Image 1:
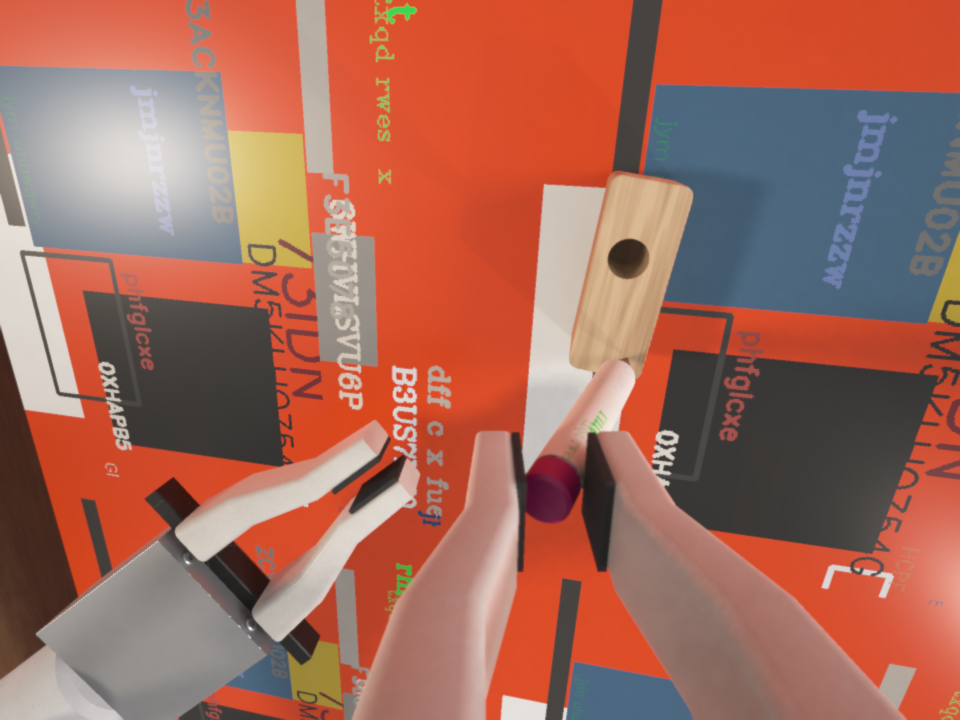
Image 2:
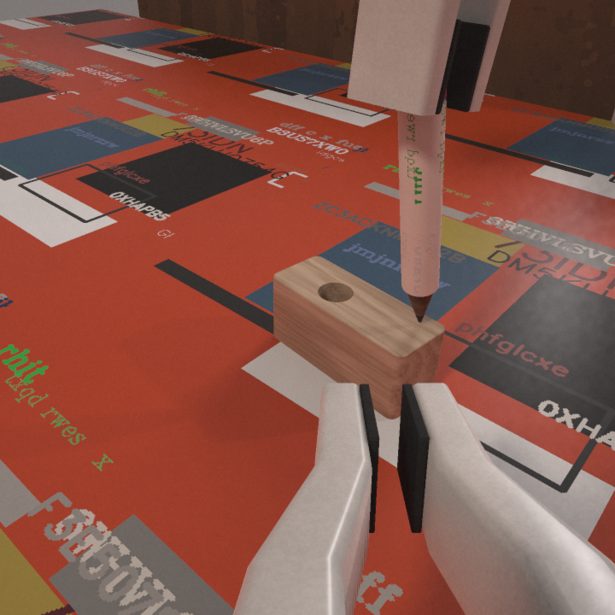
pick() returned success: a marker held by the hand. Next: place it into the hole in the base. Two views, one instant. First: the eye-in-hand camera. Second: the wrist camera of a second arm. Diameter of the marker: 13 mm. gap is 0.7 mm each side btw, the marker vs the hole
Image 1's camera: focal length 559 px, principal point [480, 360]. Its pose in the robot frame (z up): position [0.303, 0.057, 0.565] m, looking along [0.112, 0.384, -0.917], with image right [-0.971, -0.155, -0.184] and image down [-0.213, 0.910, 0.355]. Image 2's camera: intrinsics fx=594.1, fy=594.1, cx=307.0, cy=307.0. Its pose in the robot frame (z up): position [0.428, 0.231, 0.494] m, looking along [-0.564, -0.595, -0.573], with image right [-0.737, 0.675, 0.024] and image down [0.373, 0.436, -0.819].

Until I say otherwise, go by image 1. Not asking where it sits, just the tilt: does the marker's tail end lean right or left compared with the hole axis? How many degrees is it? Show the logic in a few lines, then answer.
Leading end at [626, 358]
50 mm back along its center line: [594, 413]
If it were straight, that would be at [636, 419]
The difference has a component of 39.6 px left
At about 3.45 px/mm, that's 39.6 / 3.45 = 11.5 mm
Its tail end leans asin(11.5 / 50) = 13° that way, so its leading end points right
So: 13 degrees left
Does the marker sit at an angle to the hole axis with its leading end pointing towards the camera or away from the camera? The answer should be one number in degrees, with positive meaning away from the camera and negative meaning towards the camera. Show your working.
Leading end at [626, 358]
50 mm back along its center line: [594, 413]
If it were straight, that would be at [636, 419]
The difference has a component of 10.9 px towards the camera
At about 3.06 px/mm, that's 10.9 / 3.06 = 3.6 mm
Its tail end leans asin(3.6 / 50) = 4° that way, so its leading end points away from the camera
So: 4
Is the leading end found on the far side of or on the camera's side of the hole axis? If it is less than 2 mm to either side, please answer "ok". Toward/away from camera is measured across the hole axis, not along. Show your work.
Image 1: leading end at [626, 358], hole at [628, 259]
Image 2: leading end at [419, 321], hole at [335, 292]
Let g be the gap along the axis, d the offset away from image 1's camera, and s the offset to the right in image 1
s ≈ -7.8 mm
In image 1 it looks 35.1 mm out along the axis: 0.2 g + 0.98 d + 0.09 s = 35.1
In image 2 it looks -9.0 mm out along the axis: 0.83 g - 0.17 d + 0.52 s = -9.0
Solving: g = 1.5 mm, d = 36.2 mm
So: Far side
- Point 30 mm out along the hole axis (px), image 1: [634, 277]
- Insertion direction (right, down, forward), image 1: [0.18, -0.35, 0.92]
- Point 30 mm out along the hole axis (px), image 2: [339, 225]
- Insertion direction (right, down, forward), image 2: [-0.02, 0.82, 0.57]
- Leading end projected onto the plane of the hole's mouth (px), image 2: [419, 324]
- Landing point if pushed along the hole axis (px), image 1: [626, 357]
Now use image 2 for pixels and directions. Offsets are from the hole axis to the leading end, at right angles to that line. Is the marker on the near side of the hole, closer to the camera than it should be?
Yes
